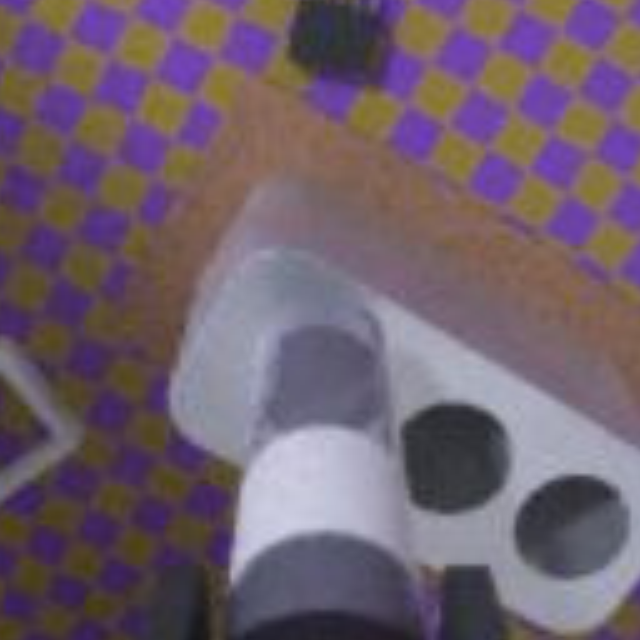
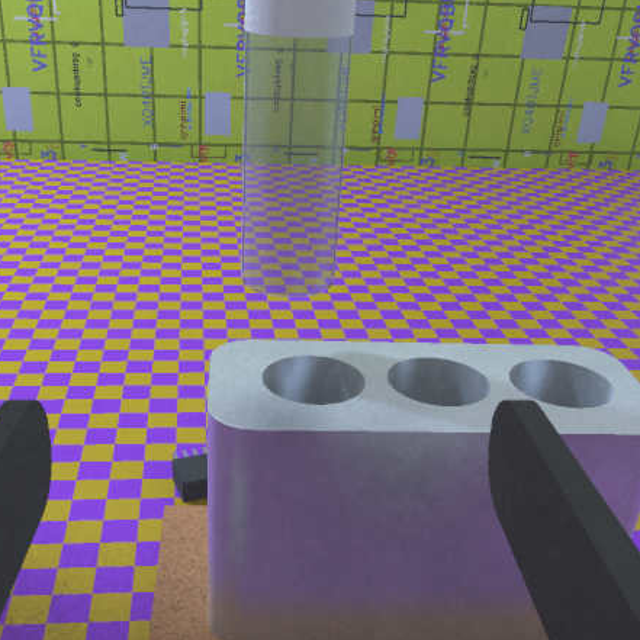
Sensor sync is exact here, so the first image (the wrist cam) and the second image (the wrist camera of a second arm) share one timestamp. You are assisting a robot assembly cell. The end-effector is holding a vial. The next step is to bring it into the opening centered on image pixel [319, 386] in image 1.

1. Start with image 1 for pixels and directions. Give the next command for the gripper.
Shift the vial 0.0010 m to the left and 0.0139 m further from the camera. Then push it straight in.
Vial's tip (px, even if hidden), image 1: [324, 354]
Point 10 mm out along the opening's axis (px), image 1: [319, 407]
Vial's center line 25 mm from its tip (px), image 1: [324, 413]
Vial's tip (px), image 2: [287, 281]
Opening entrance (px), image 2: [313, 378]
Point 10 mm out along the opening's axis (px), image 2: [316, 340]
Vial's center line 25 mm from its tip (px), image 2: [292, 176]
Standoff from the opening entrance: 0.0196 m
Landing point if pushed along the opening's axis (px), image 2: [283, 355]
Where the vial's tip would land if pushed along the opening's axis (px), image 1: [323, 317]

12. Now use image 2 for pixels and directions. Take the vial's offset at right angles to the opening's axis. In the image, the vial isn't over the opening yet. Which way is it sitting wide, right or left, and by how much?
Left, 7.6 mm

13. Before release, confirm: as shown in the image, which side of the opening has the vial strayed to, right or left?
Left

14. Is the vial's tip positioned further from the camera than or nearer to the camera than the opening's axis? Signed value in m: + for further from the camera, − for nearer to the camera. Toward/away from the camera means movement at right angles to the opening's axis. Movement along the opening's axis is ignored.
0.0117

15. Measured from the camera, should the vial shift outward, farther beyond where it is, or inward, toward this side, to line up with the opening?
Inward
